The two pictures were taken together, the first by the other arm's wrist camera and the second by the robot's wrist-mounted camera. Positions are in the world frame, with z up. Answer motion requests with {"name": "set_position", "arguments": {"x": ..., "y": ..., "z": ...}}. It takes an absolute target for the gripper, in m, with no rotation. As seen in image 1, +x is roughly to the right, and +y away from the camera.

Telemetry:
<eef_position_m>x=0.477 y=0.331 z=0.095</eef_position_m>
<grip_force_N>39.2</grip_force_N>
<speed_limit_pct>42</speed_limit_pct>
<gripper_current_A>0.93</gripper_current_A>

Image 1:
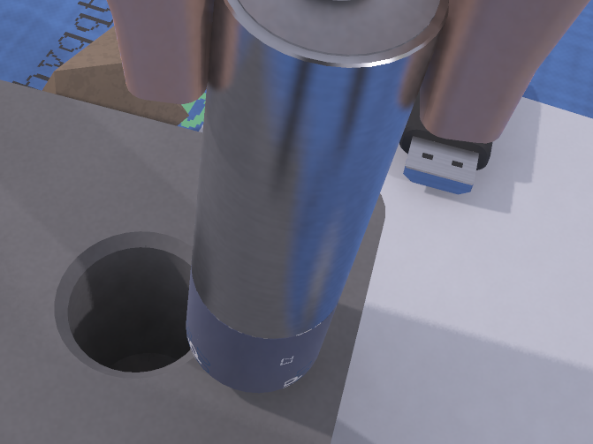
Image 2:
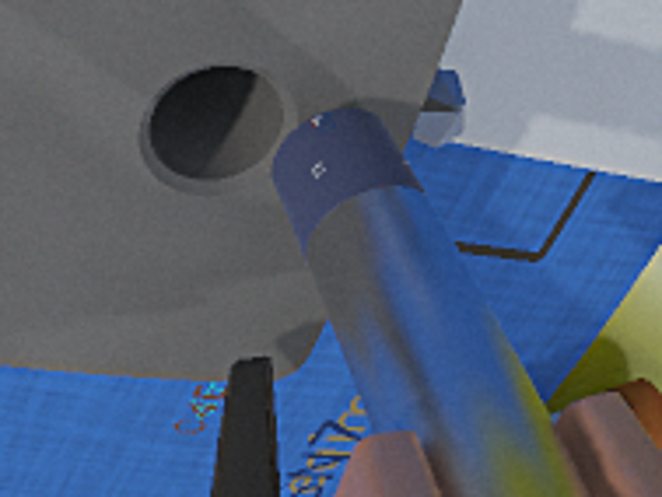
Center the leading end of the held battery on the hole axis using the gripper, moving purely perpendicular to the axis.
{"name": "set_position", "arguments": {"x": 0.462, "y": 0.337, "z": 0.095}}
